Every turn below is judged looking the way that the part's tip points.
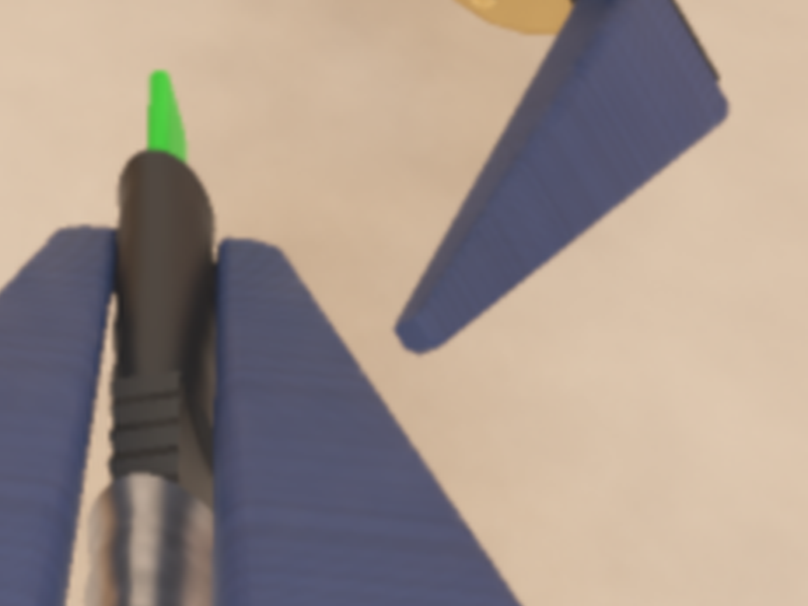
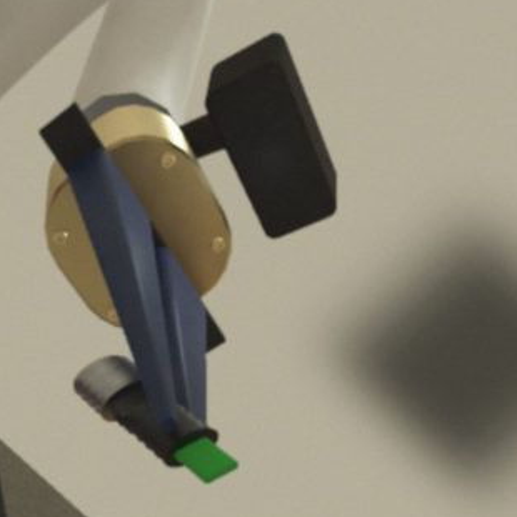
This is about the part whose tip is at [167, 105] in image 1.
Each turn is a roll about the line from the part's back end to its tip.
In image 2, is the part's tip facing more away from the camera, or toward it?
toward
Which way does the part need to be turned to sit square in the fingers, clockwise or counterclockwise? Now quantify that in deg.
16 degrees clockwise
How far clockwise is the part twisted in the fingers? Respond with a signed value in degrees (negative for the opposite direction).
-16
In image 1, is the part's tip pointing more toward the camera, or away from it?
away
